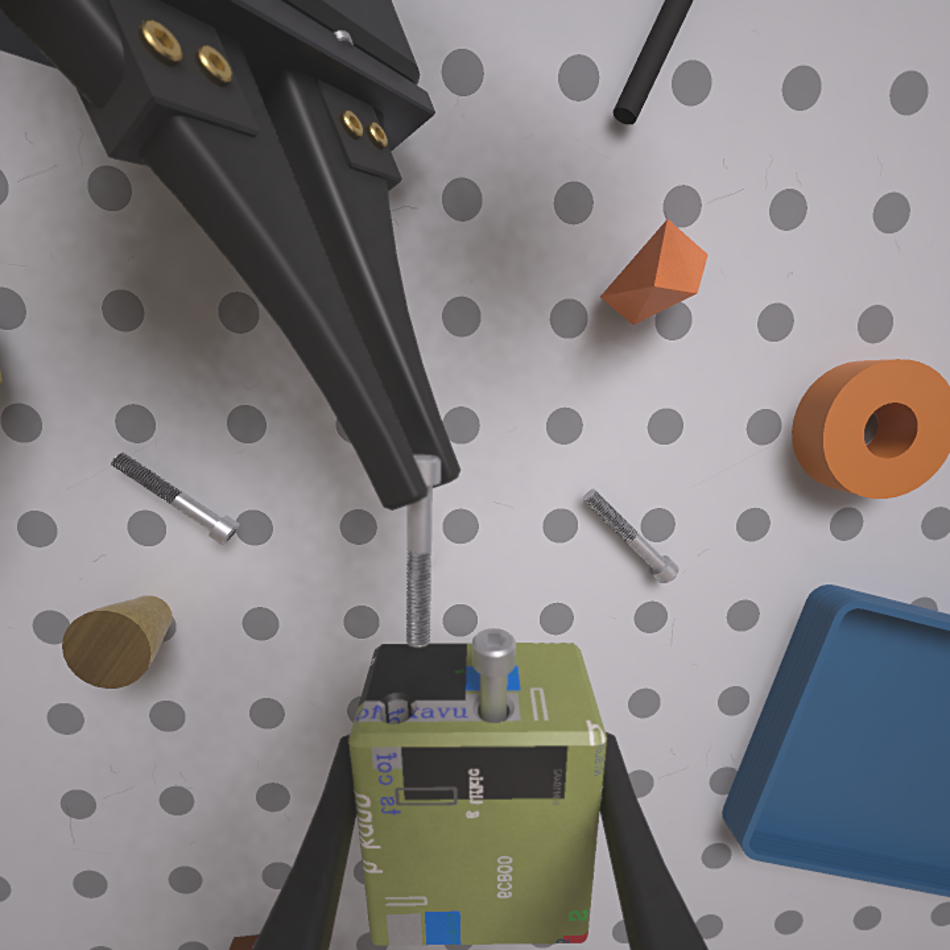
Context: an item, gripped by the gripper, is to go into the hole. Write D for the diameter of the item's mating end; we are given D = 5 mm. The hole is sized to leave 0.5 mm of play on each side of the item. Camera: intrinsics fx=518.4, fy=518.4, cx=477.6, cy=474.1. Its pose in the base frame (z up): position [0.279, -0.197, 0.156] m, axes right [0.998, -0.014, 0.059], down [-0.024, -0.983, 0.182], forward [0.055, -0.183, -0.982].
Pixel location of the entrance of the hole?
(396, 707)

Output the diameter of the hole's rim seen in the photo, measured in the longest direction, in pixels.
33 px

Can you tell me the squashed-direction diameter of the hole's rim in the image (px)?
24 px

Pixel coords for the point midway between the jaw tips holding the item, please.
(426, 493)

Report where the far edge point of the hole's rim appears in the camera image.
(395, 696)

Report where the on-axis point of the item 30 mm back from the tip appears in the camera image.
(419, 498)

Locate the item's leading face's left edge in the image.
(406, 642)

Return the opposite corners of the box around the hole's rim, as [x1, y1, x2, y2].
[379, 696, 412, 720]

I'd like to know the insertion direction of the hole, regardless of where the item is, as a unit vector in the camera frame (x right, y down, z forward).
[0.01, 0.95, 0.32]

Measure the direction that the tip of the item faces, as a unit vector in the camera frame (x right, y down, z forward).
[-0.03, 0.98, 0.18]

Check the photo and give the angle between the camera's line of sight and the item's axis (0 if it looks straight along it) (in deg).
62°

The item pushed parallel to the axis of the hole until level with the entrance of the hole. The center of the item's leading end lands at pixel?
(419, 665)

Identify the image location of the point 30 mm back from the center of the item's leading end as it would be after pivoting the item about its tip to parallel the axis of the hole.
(411, 504)

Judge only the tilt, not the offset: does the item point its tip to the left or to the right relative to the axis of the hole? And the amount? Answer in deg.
left, 3°

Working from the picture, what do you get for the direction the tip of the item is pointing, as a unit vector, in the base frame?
[-0.05, -1.00, 0.00]

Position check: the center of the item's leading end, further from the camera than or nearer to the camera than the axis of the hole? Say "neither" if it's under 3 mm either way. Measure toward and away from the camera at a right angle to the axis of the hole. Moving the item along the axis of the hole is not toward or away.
further

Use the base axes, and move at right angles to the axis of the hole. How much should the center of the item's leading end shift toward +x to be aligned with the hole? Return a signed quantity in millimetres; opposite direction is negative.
-4

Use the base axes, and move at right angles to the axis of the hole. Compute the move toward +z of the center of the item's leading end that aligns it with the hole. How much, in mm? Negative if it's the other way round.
+11

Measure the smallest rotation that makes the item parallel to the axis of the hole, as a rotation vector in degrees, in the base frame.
[8, 0, 3]

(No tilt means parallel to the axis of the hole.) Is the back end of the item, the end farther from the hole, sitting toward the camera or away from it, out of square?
Away from it

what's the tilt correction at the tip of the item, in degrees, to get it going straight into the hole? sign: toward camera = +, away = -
-8°
